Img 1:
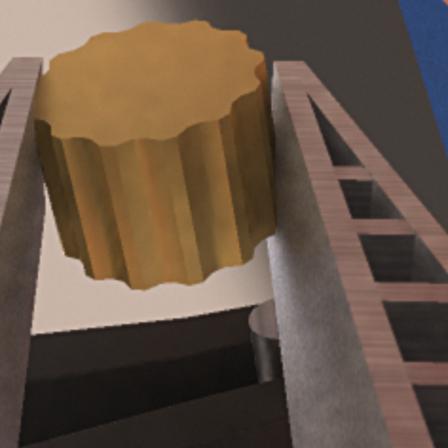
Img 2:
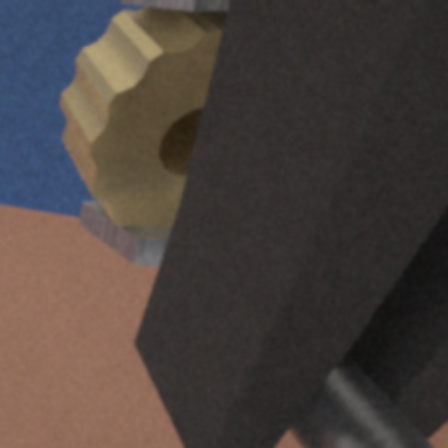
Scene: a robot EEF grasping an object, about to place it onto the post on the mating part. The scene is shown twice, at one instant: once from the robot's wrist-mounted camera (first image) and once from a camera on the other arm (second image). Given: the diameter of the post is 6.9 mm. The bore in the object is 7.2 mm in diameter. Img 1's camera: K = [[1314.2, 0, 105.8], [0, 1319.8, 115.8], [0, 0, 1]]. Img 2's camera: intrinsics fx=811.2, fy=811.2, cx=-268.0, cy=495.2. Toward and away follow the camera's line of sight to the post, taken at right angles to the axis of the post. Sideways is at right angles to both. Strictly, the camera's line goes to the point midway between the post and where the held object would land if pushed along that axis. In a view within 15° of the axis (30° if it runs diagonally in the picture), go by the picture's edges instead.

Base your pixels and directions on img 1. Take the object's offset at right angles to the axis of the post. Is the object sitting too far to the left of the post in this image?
Yes
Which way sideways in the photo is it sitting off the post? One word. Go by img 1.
left
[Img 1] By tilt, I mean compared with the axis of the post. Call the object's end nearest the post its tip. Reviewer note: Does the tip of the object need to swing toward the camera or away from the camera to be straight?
The tip needs to swing 4.4° toward the camera.
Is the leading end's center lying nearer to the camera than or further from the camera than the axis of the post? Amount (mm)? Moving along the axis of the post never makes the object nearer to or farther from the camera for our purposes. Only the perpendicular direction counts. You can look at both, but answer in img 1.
Further, 1.2 mm
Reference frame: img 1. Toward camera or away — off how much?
1.2 mm away from the camera.
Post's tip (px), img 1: [283, 317]
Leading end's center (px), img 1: [171, 216]
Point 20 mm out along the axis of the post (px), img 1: [256, 140]
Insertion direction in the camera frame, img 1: [0.18, 0.88, 0.44]
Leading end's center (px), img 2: [195, 142]
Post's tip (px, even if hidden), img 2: [221, 278]
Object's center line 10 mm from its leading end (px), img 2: [167, 109]
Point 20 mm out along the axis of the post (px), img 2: [151, 195]
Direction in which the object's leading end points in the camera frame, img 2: [-0.08, 0.70, -0.71]
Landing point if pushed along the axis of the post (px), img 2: [248, 193]
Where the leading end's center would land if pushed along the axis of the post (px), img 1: [191, 325]
